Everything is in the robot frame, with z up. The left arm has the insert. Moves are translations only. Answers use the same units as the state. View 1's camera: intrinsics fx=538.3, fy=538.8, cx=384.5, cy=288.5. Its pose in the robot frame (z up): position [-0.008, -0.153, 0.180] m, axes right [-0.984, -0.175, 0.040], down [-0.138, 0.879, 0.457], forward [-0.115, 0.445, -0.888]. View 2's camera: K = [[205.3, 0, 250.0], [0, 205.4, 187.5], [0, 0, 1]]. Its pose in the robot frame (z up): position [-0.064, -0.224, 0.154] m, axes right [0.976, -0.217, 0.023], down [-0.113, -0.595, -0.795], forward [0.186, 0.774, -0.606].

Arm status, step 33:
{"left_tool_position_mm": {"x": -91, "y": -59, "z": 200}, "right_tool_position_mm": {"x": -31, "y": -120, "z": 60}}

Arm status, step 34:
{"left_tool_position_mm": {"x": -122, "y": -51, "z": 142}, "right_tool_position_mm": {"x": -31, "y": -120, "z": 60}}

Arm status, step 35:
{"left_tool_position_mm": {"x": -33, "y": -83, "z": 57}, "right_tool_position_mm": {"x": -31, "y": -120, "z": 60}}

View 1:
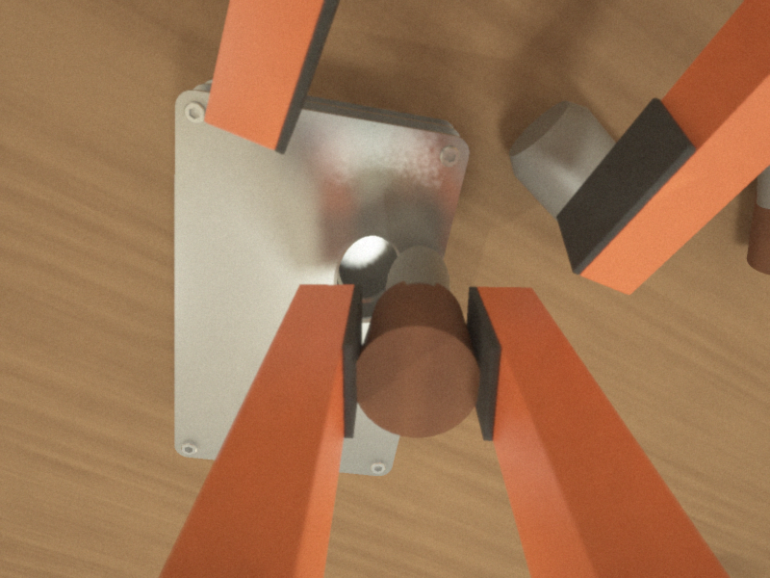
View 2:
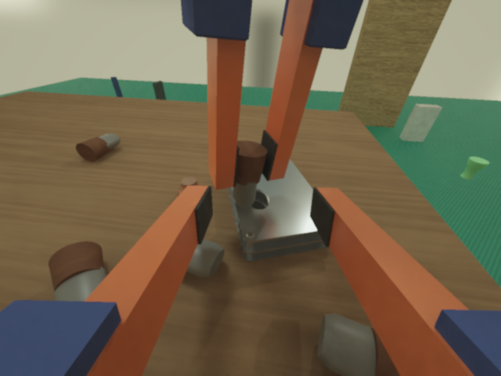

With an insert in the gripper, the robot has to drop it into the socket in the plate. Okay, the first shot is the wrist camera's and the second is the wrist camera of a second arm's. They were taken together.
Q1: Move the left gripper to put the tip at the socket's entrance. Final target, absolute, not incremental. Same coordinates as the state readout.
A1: {"x": -18, "y": -79, "z": 54}
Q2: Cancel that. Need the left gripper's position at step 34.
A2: {"x": -122, "y": -51, "z": 142}
